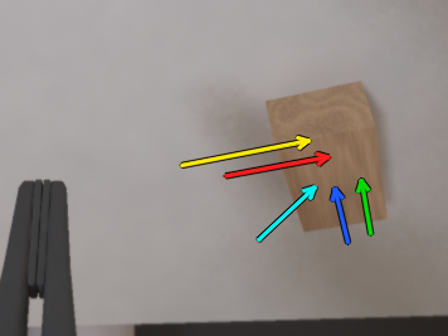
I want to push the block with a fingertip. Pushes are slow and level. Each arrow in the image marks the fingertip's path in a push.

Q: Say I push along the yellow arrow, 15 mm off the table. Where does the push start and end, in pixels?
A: From (182, 165) to (308, 140)

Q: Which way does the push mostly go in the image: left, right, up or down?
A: right

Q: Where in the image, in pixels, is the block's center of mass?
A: (329, 163)

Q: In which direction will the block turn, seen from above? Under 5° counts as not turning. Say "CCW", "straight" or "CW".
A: CW
